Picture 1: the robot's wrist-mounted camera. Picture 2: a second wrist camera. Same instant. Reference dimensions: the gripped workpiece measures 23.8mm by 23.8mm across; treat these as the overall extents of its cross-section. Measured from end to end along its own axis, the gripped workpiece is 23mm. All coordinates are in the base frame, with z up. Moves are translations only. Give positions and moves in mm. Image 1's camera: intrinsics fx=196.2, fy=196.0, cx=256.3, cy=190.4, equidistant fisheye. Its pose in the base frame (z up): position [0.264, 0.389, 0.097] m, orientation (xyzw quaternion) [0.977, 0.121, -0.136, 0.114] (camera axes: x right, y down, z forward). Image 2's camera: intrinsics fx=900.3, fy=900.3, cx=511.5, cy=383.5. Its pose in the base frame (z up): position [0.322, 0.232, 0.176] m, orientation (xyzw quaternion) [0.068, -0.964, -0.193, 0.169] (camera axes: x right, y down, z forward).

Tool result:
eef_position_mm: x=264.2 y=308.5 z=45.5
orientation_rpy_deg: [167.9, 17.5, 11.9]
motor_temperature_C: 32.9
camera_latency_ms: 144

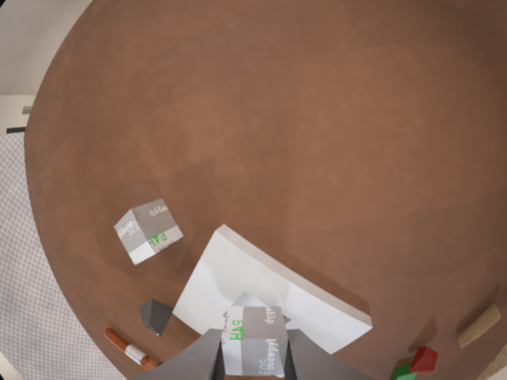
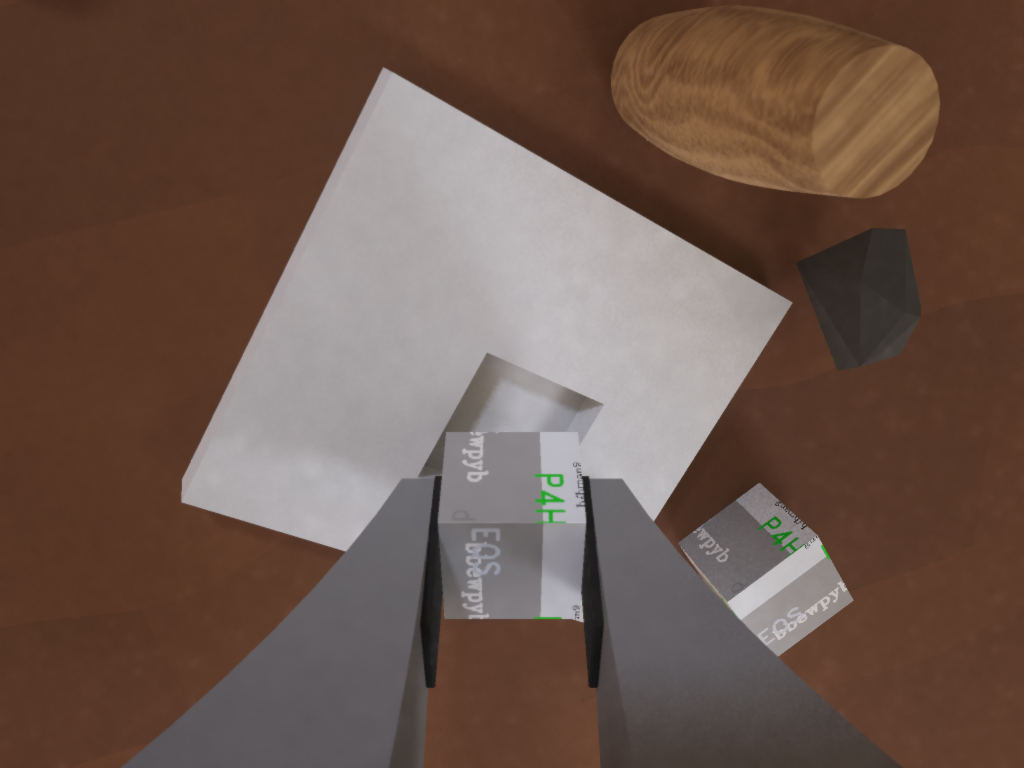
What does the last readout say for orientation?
[167.9, 17.5, 11.9]
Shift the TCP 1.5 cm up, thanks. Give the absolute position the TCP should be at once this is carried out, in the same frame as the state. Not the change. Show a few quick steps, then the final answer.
Now at x=264.2 y=308.5 z=45.5
Move by x=0.0 y=0.0 z=15.0
x: 264.2 + 0.0 = 264.2
y: 308.5 + 0.0 = 308.5
z: 45.5 + 15.0 = 60.5
So: x=264.2 y=308.5 z=60.5
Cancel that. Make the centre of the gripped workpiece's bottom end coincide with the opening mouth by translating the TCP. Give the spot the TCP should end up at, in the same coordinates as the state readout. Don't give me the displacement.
x=262.5 y=303.9 z=37.5
